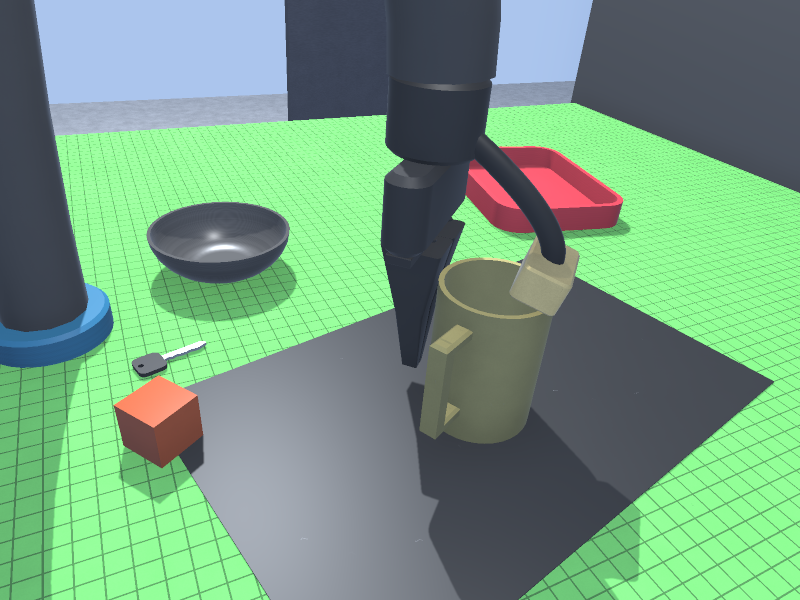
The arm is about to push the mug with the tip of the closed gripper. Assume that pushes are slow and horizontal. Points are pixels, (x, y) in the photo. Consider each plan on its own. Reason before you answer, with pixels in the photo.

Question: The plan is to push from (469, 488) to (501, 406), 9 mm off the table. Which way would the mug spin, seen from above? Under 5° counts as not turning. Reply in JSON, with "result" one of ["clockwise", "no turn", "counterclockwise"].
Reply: Center of mass: (479, 361)
Looking along the push, its line passes 20 mm right of the center of mass.
Pushing on the right turns it counterclockwise.
Answer: {"result": "counterclockwise"}

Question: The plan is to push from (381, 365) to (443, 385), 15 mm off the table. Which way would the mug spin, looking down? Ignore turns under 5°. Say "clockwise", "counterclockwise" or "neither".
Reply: Center of mass: (479, 361)
Looking along the push, its line passes 1 mm right of the center of mass.
That leaves almost no lever to turn it.
Answer: neither
